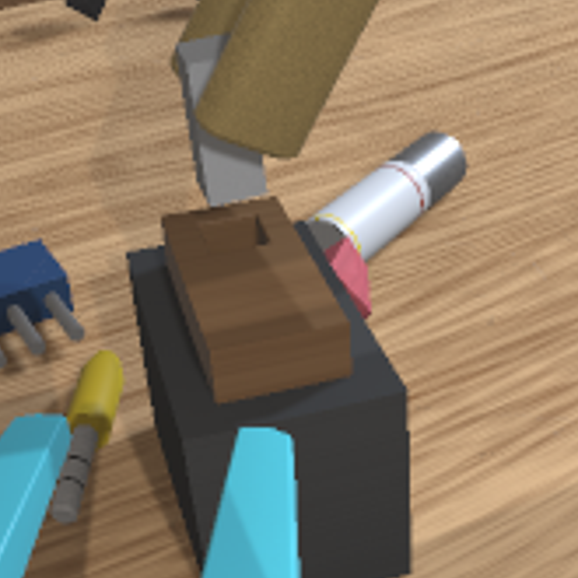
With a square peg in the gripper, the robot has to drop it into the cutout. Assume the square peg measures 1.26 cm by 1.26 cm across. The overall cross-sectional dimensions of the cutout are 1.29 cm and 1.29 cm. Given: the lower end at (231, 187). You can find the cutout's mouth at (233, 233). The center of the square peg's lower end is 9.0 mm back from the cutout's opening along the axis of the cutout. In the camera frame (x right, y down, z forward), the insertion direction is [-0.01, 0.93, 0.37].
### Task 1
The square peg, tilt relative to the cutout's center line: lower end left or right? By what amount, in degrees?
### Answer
3 degrees right

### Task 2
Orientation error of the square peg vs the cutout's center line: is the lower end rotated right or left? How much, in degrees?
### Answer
3 degrees right

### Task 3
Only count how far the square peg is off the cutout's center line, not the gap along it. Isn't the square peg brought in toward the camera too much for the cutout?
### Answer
No

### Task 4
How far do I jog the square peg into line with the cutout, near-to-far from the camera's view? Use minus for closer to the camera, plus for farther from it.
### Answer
-3.9 mm

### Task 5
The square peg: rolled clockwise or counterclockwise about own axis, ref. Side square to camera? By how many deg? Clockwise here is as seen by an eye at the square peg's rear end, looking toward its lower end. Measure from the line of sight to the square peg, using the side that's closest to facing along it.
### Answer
Unclear from this view: probably between 11 degrees clockwise and 17 degrees counterclockwise. A closer look or another angle would help.

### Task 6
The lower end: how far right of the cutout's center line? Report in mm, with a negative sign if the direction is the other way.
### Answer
0.5

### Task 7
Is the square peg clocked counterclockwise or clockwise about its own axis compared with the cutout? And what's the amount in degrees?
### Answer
Can't tell exactly from this view: somewhere between 14 degrees clockwise and 14 degrees counterclockwise. I'd look again from closer, or from another side.

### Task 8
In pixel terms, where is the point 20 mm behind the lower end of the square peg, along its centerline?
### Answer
(218, 102)

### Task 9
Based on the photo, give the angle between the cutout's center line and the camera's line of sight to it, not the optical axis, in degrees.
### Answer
60

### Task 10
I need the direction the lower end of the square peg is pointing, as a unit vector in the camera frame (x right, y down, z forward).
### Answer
[0.04, 0.92, 0.40]

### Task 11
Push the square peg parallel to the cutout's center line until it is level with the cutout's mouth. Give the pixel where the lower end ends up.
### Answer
(234, 224)
